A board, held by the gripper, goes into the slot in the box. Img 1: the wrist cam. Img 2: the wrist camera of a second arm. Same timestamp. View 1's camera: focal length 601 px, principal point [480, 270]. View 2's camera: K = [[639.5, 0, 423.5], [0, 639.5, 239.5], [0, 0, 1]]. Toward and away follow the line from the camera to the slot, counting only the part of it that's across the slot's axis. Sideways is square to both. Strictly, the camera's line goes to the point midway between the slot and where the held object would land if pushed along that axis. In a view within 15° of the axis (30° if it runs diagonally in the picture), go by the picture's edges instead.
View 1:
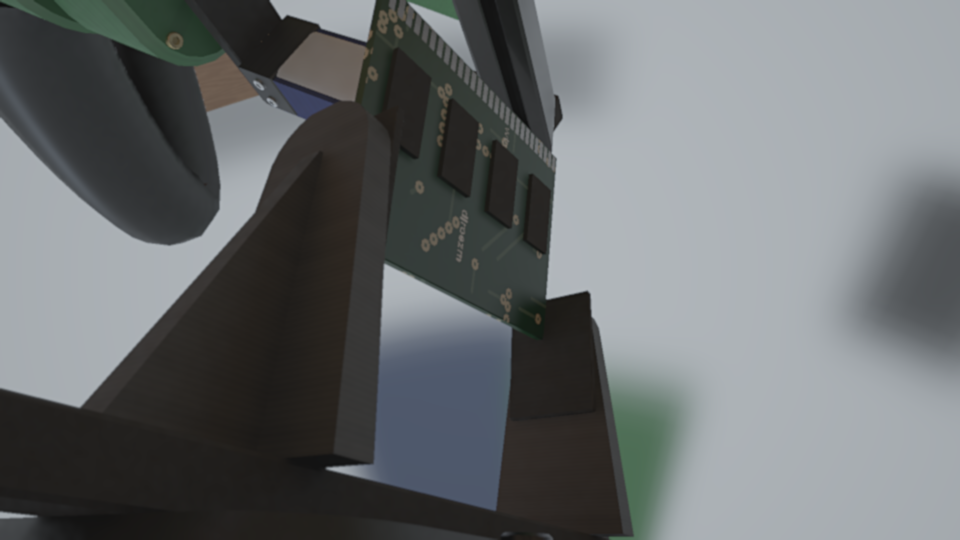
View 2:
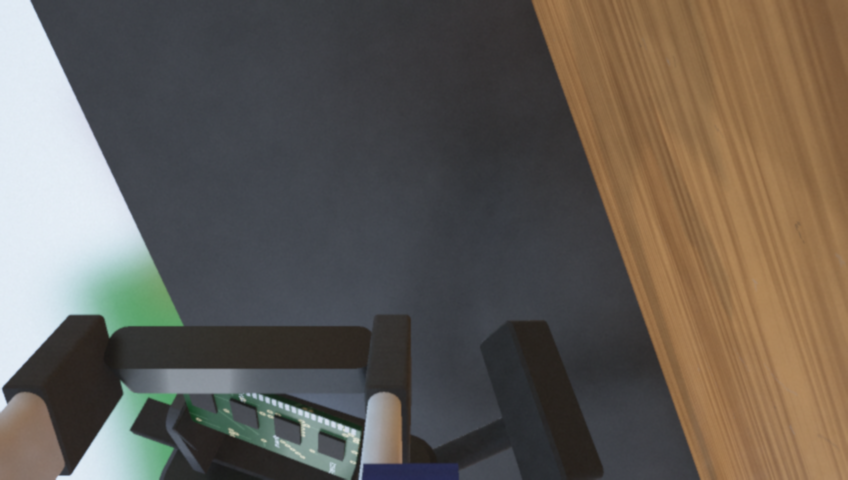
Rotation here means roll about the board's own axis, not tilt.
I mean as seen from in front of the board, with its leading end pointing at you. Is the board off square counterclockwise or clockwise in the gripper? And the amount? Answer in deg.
0°
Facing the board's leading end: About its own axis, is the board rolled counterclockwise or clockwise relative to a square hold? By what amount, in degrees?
0°
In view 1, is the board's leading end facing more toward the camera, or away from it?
away
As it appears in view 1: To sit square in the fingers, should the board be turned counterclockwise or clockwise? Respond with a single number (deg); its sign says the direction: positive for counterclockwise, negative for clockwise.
0
